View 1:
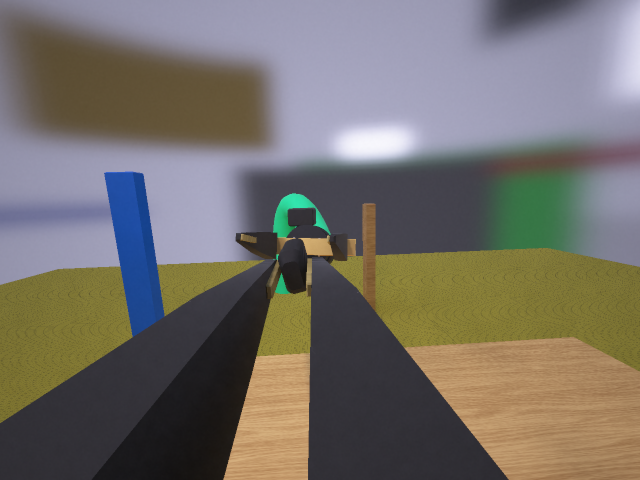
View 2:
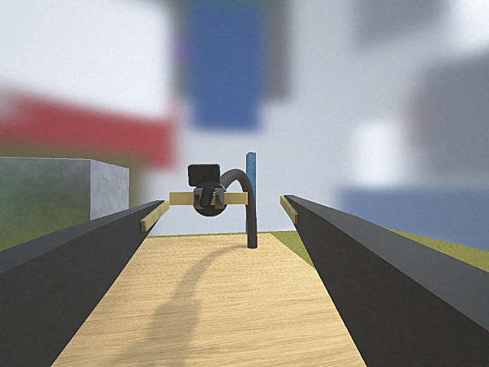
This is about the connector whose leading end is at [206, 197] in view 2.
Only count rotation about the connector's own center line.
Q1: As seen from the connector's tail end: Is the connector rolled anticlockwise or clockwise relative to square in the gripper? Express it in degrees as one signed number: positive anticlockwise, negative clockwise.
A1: +12
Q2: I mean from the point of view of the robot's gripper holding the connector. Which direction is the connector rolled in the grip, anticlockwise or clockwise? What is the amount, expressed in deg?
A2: 12 degrees anticlockwise
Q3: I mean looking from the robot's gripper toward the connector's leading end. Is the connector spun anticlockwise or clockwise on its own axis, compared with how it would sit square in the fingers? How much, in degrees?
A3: 12 degrees anticlockwise
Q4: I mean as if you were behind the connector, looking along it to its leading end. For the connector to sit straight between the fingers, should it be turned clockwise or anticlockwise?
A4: Clockwise
